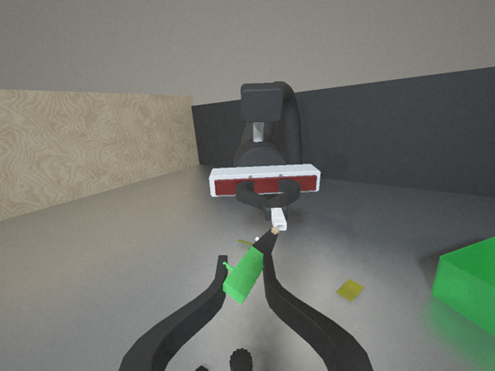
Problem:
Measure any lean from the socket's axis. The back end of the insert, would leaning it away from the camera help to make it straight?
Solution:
Yes
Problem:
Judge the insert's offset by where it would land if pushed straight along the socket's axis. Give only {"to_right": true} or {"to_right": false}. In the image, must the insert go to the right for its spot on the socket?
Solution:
{"to_right": true}
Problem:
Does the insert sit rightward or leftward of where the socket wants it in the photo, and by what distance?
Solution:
Leftward, 3 mm
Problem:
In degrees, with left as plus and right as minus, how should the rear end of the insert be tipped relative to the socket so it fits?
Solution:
-22°
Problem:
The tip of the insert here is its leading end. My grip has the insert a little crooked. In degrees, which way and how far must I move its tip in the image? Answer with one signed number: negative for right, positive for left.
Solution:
22°
